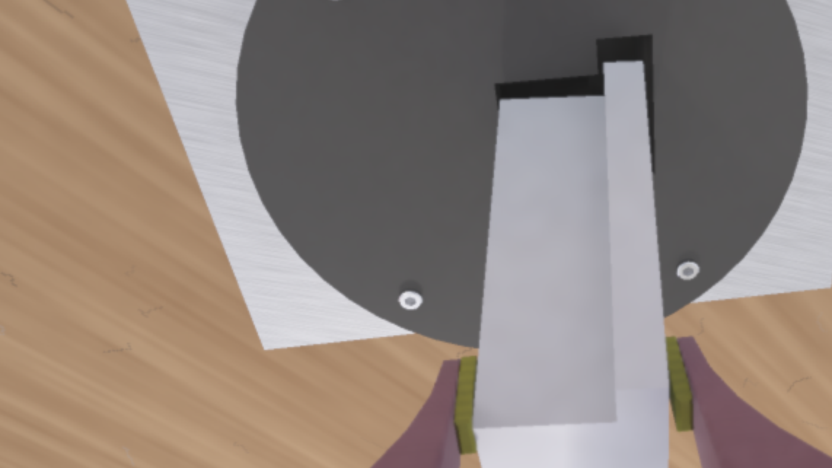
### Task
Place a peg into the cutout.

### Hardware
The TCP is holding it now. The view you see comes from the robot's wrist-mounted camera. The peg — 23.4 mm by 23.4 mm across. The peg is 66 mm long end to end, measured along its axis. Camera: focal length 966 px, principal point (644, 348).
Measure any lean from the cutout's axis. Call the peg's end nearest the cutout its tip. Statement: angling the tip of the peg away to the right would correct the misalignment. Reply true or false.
false
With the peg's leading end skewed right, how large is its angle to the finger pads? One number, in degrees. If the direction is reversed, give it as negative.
4
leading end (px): (574, 125)
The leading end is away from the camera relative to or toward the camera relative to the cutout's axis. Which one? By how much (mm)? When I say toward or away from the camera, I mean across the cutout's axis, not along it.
toward, 0.2 mm
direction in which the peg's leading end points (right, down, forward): [-0.05, -0.76, 0.65]
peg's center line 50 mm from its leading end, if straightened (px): (607, 317)
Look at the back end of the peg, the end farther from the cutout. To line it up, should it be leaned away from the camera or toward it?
Toward it
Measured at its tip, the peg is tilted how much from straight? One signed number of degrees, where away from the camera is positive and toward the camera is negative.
-6°
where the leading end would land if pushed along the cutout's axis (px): (572, 114)
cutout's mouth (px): (577, 114)
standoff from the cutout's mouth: 3.5 mm
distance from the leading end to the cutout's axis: 0.8 mm
